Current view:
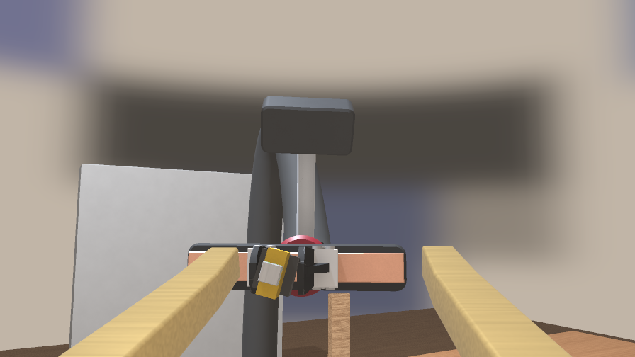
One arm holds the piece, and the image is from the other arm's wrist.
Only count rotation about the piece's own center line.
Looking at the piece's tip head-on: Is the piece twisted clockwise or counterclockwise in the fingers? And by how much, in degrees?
Clockwise, 14 degrees

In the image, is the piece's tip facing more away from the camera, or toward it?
Toward
